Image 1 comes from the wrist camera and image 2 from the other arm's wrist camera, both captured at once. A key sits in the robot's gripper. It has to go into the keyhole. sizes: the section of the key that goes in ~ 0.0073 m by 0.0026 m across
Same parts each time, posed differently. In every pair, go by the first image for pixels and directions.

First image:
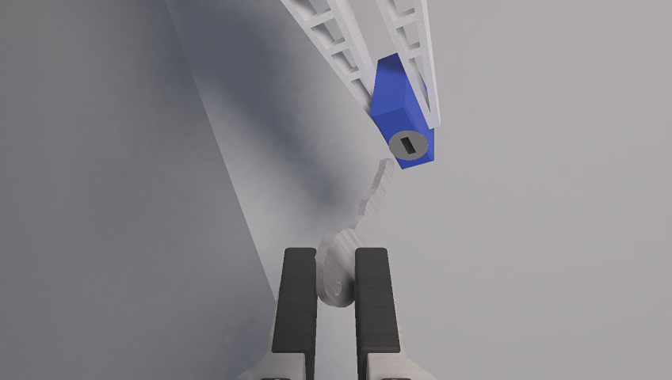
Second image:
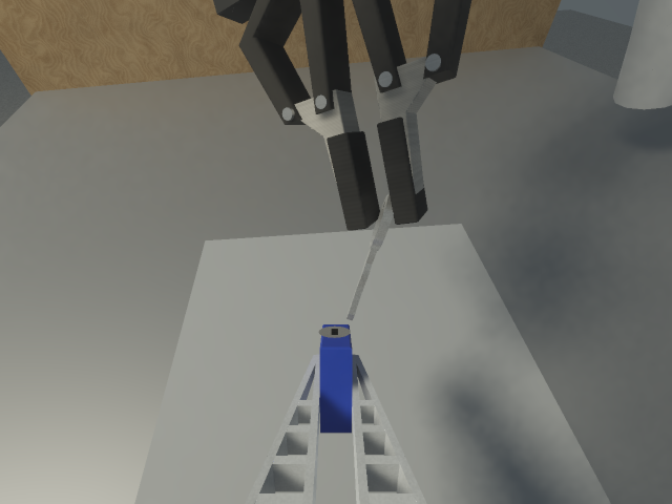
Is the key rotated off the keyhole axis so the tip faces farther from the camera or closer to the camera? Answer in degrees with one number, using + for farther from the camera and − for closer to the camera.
-10

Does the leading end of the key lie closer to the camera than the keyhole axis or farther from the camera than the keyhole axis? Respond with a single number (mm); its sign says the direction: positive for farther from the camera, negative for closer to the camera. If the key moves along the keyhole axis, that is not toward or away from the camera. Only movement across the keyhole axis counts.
2.0

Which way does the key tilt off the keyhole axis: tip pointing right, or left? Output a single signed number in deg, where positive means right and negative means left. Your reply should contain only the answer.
16
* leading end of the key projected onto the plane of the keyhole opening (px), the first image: [390, 149]
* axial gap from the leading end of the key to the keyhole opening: 5.7 mm

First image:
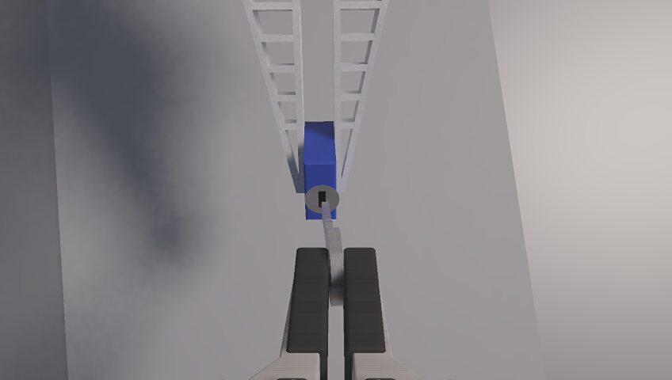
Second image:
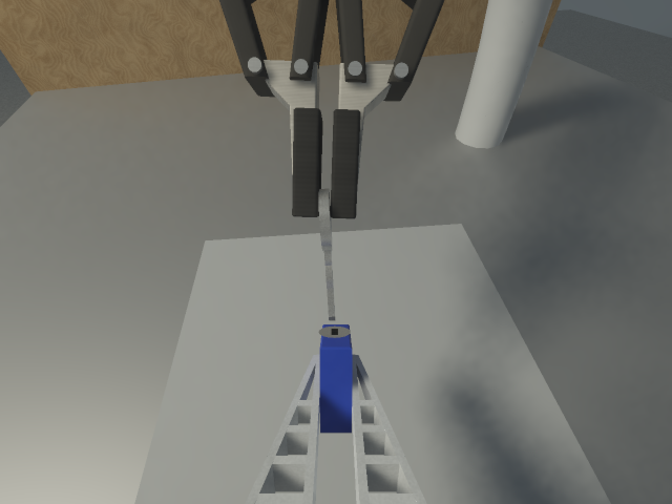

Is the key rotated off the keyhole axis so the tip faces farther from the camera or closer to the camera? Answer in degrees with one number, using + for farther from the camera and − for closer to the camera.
11

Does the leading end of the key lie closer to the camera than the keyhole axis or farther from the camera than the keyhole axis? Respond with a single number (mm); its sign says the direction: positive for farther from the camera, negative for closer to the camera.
-0.9

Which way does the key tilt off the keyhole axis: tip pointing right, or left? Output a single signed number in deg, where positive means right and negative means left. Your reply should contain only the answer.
-3
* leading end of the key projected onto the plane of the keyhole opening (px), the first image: [324, 197]
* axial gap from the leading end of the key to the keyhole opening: 5.6 mm

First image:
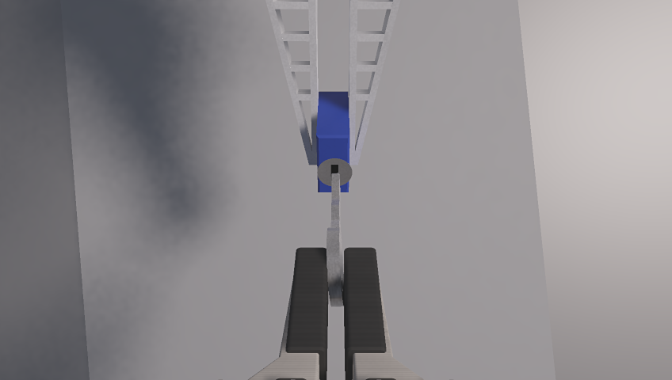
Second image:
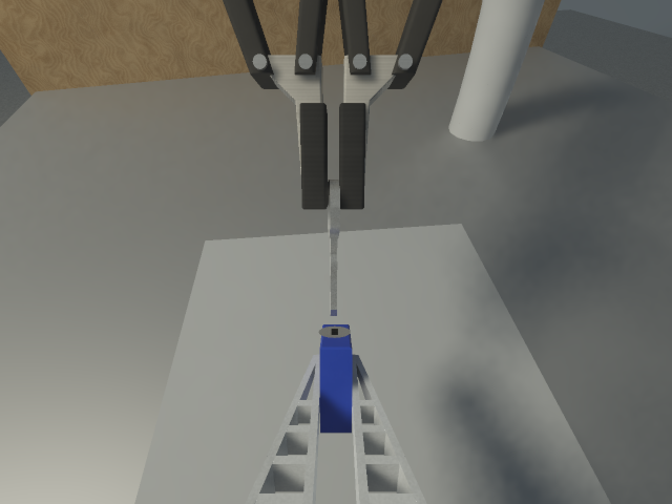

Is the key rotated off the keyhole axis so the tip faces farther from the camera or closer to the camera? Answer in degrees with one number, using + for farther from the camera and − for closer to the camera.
-3

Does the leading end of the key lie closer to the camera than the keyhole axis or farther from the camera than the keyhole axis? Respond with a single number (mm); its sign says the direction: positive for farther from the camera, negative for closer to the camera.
-5.3

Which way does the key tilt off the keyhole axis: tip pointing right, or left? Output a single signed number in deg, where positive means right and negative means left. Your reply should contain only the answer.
0
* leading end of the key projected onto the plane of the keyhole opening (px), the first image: [335, 161]
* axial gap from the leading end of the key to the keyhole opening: 8.9 mm

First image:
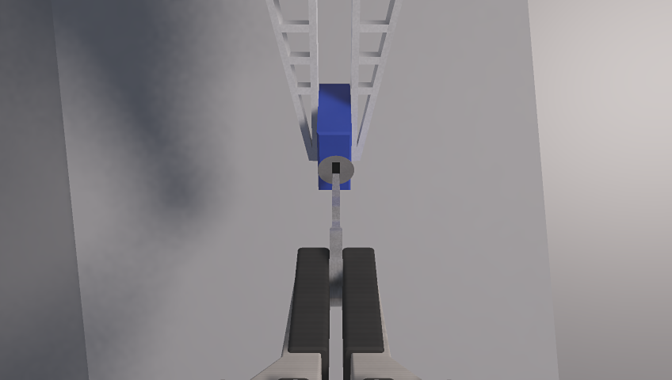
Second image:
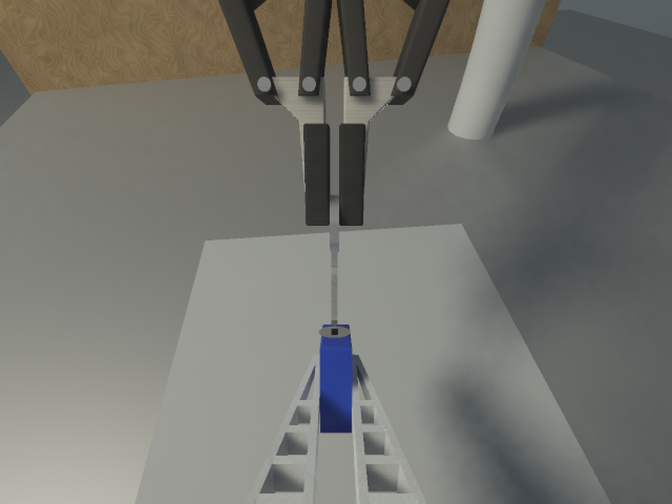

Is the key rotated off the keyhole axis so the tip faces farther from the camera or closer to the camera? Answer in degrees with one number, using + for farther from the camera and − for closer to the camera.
0

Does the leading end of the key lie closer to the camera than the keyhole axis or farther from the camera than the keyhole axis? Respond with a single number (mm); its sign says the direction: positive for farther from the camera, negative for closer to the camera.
0.0

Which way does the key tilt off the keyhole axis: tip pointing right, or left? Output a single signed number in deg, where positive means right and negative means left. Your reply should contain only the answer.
0
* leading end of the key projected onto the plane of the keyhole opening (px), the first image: [335, 170]
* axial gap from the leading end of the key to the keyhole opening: 3.0 mm

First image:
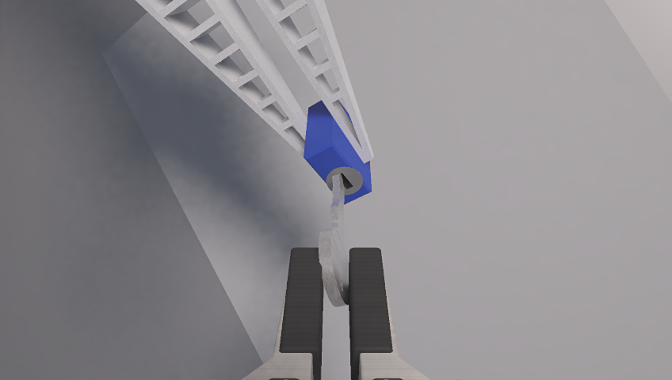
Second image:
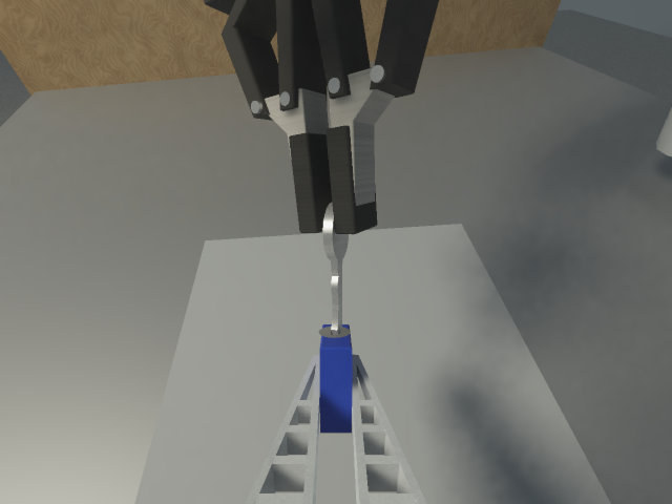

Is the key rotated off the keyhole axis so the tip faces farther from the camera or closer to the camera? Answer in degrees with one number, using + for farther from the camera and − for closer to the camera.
0

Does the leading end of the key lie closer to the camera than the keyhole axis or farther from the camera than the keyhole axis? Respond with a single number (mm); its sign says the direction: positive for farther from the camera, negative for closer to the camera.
-2.1

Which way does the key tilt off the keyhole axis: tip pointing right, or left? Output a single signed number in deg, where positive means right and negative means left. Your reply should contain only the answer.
1
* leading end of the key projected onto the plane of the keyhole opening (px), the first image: [338, 176]
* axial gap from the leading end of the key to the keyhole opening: 0.2 mm
